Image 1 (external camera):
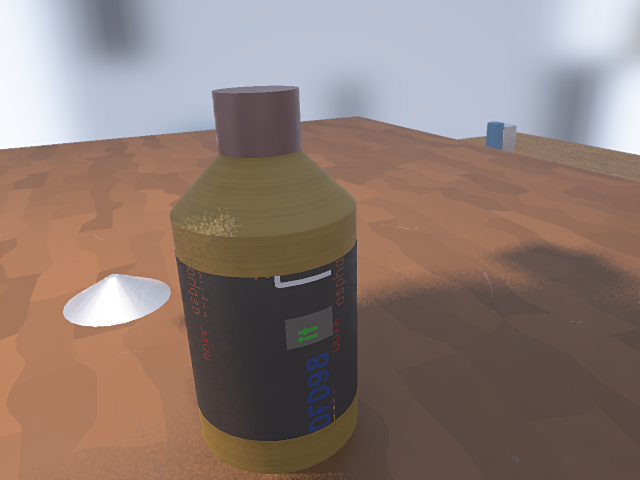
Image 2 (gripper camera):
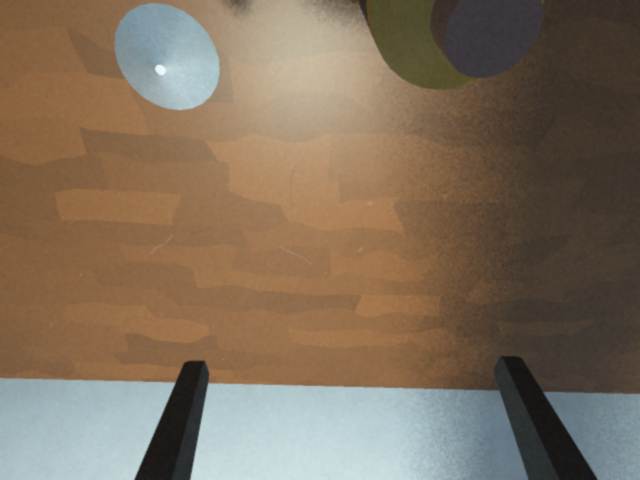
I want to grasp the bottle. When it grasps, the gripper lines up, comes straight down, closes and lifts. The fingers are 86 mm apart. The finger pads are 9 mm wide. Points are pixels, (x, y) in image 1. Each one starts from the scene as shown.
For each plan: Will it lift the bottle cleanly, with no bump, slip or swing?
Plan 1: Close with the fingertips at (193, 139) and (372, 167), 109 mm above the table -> Yes
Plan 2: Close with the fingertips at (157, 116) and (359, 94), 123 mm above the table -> No
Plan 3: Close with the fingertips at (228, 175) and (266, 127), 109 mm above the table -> Yes
